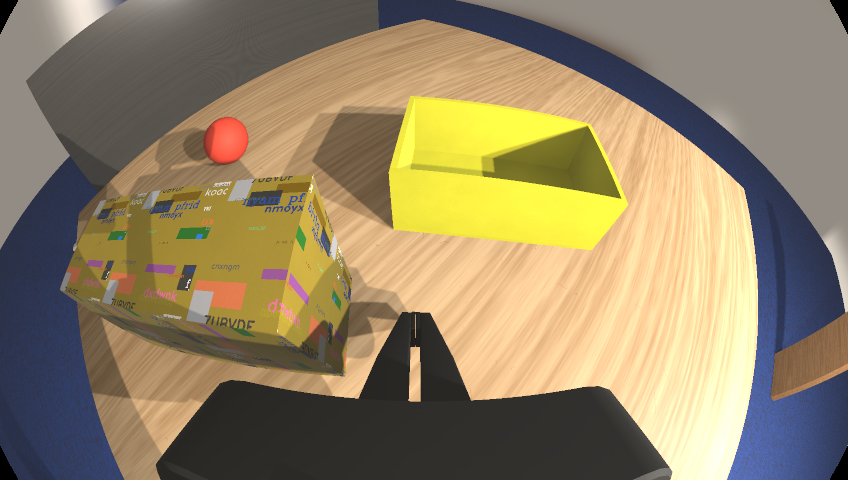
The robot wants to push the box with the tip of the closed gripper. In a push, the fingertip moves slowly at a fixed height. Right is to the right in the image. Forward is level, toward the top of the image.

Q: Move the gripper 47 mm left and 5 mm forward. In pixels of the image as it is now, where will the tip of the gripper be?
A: (331, 308)

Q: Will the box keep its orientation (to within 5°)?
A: Yes

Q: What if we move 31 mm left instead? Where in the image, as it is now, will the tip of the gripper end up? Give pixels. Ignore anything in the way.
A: (359, 318)
